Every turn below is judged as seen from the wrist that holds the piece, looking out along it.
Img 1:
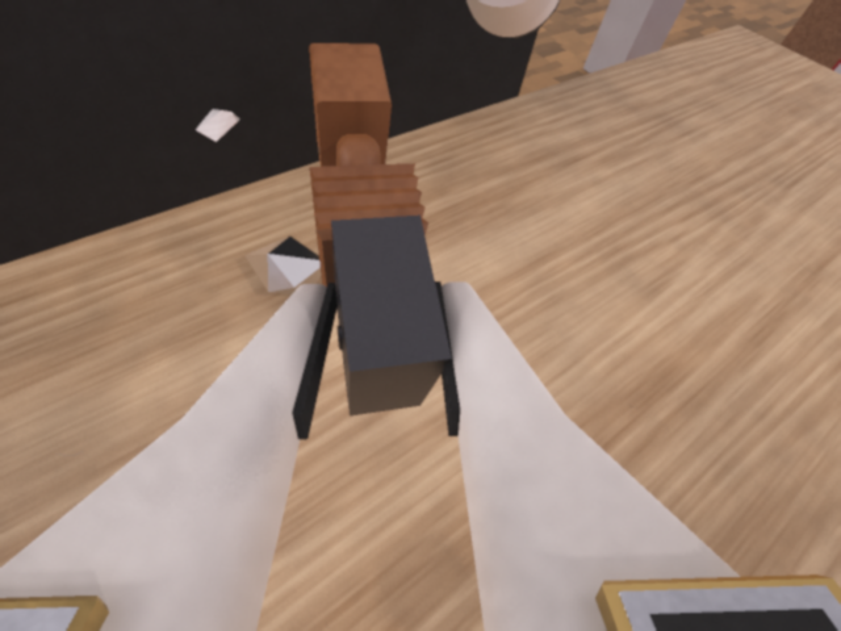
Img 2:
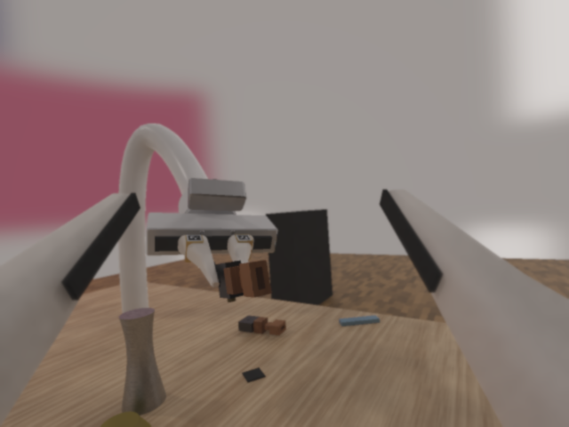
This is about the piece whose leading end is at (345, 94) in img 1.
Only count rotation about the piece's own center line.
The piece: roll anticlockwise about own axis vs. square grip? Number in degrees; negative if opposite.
-7
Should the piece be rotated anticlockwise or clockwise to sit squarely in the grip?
anticlockwise
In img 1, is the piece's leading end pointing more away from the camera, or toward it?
away
